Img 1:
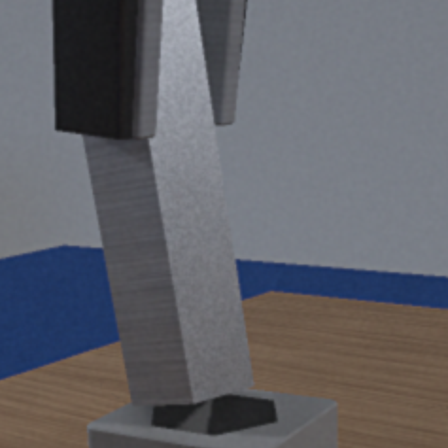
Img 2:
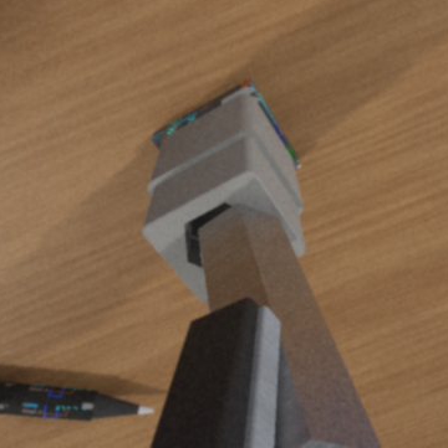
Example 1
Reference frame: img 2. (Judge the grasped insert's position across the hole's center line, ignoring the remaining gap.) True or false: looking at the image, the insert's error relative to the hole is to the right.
True

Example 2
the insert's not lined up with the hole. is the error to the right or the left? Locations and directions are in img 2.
to the right

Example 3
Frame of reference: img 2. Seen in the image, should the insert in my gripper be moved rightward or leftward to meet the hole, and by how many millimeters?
Leftward, 4.1 mm

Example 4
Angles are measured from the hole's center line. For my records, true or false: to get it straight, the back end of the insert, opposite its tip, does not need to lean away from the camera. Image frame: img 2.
False

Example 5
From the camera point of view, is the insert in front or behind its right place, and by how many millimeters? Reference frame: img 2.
In front, 2.2 mm

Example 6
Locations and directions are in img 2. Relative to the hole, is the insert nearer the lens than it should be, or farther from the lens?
Nearer

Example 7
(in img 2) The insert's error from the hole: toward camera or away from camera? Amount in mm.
Toward camera, 2.2 mm.

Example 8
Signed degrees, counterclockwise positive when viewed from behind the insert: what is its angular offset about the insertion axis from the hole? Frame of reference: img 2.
+2

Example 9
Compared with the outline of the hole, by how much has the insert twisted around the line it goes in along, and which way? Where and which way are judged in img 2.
Anticlockwise, 2°.

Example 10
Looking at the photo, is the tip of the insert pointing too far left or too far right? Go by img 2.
It's pointing too far left.
